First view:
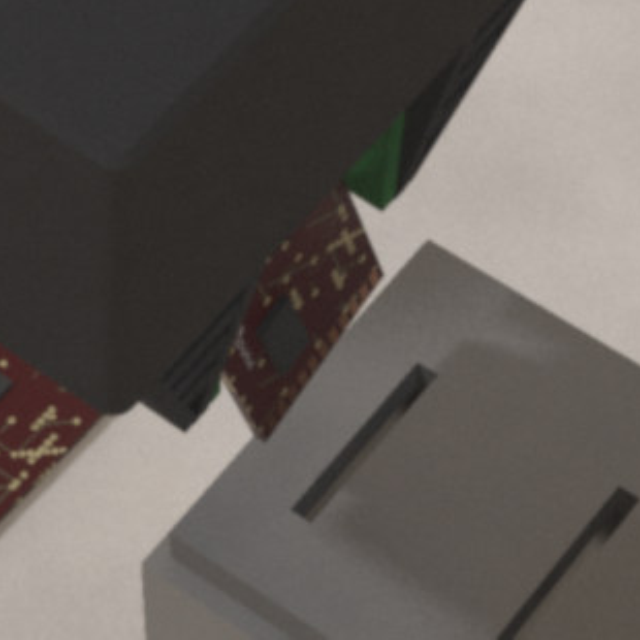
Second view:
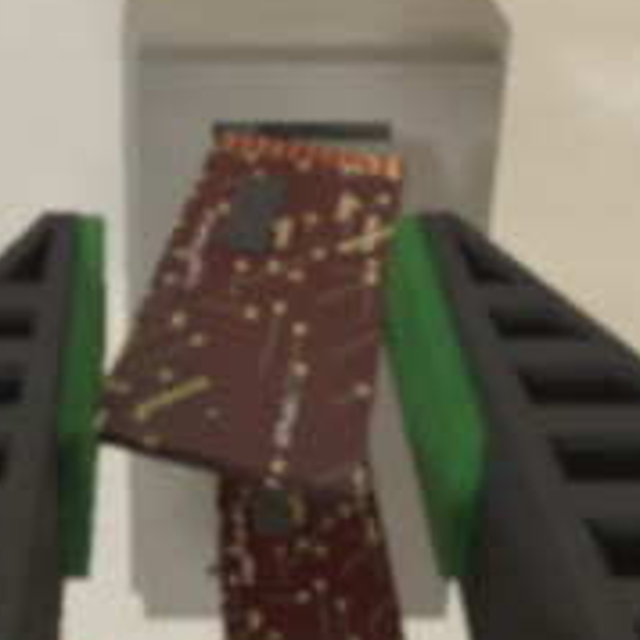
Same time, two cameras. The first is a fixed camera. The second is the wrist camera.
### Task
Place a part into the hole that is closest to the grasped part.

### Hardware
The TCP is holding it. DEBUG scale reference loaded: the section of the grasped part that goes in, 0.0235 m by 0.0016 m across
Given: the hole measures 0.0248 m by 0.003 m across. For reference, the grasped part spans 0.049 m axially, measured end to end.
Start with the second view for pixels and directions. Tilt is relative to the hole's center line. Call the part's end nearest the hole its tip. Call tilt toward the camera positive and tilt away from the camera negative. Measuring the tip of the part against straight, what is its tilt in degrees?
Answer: -5°
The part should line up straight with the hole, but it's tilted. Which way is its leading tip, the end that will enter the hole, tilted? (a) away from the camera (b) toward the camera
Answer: a
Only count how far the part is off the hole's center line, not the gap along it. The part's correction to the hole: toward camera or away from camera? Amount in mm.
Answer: Away from camera, 6.0 mm.
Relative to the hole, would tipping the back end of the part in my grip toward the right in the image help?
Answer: Yes
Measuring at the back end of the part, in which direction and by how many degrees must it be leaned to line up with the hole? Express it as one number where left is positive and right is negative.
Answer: -16°
